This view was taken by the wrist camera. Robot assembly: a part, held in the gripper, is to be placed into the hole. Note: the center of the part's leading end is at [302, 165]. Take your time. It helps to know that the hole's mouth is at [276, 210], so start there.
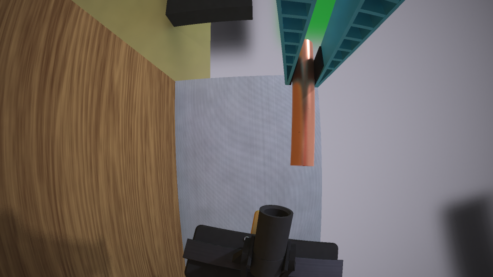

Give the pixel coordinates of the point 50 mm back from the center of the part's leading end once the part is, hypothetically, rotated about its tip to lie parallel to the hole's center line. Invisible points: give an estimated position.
[313, 71]
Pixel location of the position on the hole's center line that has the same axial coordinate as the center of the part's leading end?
[283, 164]
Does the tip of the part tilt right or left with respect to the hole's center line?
Right
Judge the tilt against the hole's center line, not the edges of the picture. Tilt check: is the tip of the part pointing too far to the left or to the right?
right
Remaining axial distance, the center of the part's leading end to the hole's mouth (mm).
26 mm
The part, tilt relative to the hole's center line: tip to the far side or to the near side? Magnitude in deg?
Near side, 11 degrees
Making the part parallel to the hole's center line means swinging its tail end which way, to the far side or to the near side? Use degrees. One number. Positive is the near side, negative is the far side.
+11
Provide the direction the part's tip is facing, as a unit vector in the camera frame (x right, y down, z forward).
[-0.06, 0.99, -0.13]
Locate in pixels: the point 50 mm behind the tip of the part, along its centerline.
[303, 76]
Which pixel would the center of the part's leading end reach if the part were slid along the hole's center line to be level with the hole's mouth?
[294, 211]
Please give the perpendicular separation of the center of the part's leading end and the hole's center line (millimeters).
10 mm
